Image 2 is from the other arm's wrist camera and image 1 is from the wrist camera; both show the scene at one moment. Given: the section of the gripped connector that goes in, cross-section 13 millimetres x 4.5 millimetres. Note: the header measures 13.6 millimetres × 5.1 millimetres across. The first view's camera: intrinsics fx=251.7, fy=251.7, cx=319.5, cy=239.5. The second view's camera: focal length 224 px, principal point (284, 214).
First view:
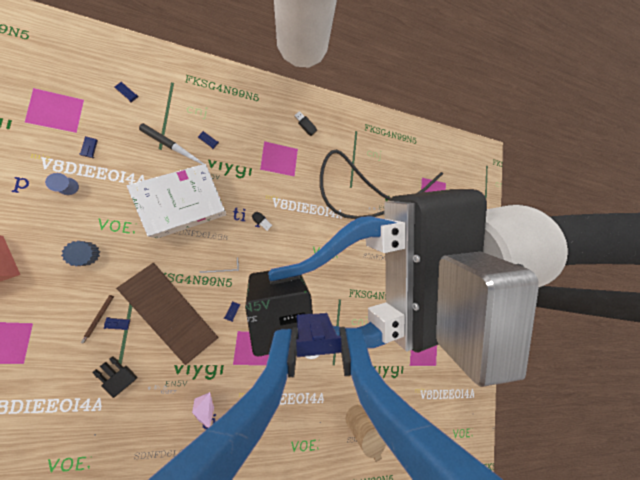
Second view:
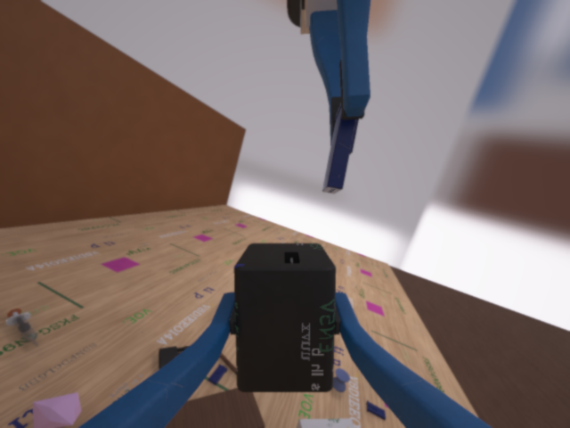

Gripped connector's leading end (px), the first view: (312, 318)
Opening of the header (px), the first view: (292, 318)
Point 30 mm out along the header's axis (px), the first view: (302, 357)
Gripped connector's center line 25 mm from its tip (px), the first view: (318, 345)
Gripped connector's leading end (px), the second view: (331, 190)
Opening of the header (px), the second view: (291, 257)
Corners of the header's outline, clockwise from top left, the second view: (284, 251), (298, 251), (300, 263), (284, 263)
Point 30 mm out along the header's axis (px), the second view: (292, 169)
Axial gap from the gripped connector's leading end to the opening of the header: 23 mm
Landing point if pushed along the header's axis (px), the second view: (329, 263)
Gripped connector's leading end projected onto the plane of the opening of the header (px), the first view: (303, 295)
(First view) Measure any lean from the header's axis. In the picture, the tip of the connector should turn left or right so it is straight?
left
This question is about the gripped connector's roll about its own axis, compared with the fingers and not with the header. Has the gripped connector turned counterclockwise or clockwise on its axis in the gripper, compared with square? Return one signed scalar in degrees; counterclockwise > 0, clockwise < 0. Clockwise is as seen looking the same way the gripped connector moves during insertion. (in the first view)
+1.8
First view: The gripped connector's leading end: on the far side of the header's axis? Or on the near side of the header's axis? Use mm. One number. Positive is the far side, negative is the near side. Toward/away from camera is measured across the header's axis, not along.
-11
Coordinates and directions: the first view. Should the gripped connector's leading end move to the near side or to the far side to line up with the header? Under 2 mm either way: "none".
Far side
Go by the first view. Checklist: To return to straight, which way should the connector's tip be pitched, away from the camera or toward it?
The tip should be pitched 12.0° toward the camera.
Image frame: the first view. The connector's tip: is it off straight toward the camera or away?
Away, by 12.0°.
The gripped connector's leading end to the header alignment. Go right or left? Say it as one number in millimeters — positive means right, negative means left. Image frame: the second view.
-13
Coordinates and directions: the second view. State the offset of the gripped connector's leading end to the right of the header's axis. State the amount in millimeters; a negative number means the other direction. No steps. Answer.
+13
